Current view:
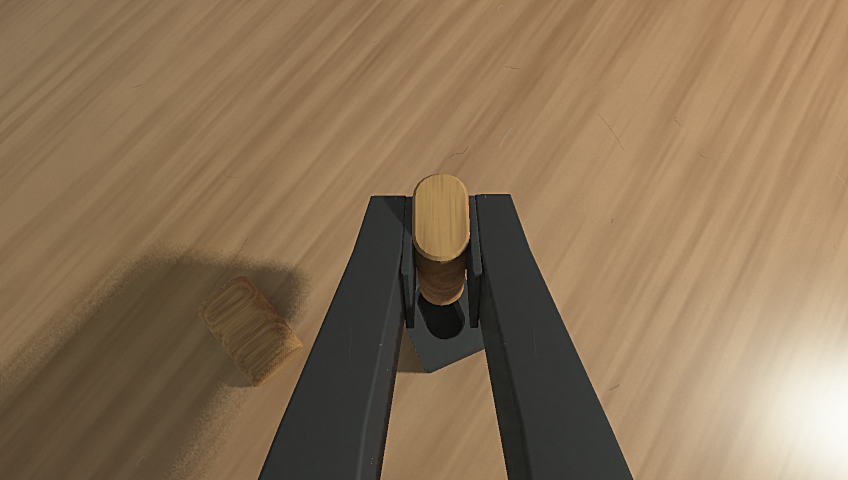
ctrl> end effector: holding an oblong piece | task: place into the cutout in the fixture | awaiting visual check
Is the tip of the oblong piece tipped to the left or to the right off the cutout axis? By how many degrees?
right, 0.1°
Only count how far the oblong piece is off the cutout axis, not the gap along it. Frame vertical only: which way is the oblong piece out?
Toward the top
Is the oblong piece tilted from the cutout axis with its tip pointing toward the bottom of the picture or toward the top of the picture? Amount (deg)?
down, 2.7°
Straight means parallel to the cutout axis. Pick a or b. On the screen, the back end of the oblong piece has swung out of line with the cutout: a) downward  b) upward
b
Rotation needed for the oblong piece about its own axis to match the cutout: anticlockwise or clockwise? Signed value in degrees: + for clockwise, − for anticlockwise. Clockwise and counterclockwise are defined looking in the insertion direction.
-23.2
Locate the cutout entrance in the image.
(439, 307)
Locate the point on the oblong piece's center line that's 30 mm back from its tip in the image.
(440, 223)
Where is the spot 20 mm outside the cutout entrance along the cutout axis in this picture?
(438, 292)
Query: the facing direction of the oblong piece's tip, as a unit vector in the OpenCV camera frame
[0.02, 0.40, 0.92]
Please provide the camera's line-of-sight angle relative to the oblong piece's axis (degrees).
20.1°
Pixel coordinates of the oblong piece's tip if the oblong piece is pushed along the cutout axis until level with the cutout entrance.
(441, 297)
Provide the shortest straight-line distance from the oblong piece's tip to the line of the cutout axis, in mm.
3.7 mm
